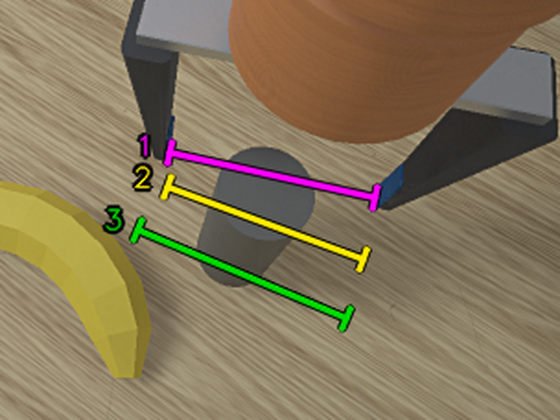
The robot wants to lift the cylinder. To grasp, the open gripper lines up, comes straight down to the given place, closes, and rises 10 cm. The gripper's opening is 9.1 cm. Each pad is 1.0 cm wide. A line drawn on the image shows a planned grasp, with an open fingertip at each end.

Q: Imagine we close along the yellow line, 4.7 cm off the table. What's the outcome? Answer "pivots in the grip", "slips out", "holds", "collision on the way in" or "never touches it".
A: holds
